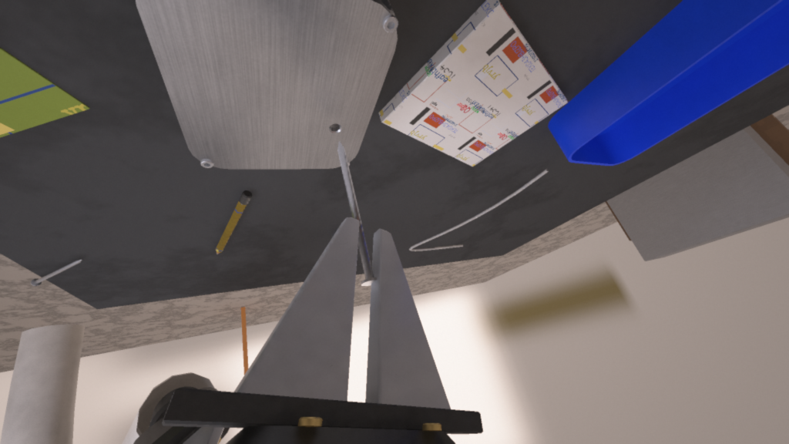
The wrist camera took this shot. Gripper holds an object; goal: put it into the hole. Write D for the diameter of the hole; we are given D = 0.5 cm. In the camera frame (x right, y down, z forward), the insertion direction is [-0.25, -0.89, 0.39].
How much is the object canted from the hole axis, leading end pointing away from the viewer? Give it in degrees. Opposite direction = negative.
+1
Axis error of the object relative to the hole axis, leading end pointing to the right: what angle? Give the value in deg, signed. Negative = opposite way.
0
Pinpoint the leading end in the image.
(339, 141)
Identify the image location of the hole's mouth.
(335, 128)
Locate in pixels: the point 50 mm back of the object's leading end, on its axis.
(361, 240)
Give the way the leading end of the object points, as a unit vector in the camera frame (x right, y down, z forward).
[-0.24, -0.88, 0.40]
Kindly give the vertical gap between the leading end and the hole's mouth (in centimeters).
0.9 cm
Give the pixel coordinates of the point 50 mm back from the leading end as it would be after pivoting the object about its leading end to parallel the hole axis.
(362, 240)
